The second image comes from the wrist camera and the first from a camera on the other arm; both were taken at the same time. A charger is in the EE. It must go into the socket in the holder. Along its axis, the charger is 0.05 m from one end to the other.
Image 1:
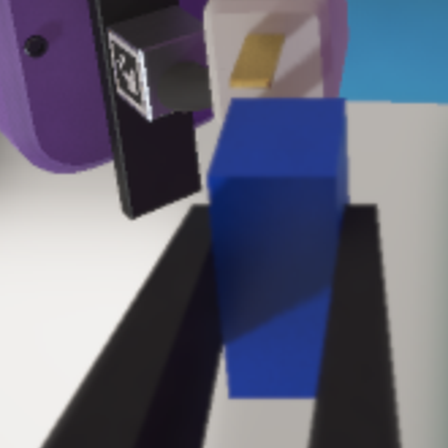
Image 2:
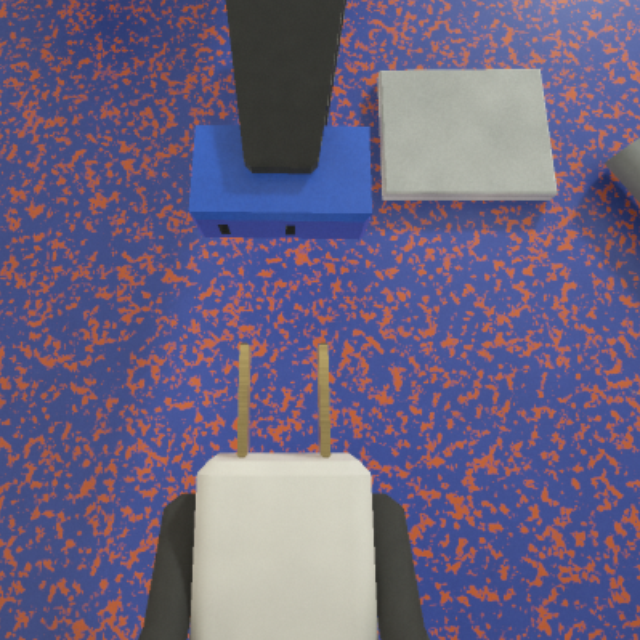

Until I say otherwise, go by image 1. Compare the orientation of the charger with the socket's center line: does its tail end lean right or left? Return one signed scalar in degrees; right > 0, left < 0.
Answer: 1
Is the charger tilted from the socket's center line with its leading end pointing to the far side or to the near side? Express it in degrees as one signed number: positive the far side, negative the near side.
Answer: -1
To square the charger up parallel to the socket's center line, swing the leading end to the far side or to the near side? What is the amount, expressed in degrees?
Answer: Far side, 1°
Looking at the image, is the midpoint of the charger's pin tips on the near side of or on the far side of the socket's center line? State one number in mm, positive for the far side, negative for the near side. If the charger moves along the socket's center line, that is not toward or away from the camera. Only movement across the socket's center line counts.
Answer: 7.9
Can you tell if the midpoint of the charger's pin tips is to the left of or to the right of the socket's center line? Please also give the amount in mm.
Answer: Left, 7.7 mm
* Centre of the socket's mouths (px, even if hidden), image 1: (296, 171)
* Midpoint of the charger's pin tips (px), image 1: (253, 121)
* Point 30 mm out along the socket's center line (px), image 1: (317, 64)
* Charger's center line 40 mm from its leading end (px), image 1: (287, 13)
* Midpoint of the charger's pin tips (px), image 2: (283, 344)
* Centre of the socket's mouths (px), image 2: (257, 230)
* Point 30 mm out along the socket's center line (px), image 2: (251, 396)
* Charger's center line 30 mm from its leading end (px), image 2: (283, 554)
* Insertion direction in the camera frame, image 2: [0.02, -0.93, 0.38]
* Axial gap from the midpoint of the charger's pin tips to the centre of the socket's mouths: 22.1 mm
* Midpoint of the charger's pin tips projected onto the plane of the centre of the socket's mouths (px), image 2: (286, 216)
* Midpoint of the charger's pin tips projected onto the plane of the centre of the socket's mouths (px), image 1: (229, 207)
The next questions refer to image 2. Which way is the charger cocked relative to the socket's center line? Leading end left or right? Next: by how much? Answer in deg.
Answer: Left, 1°
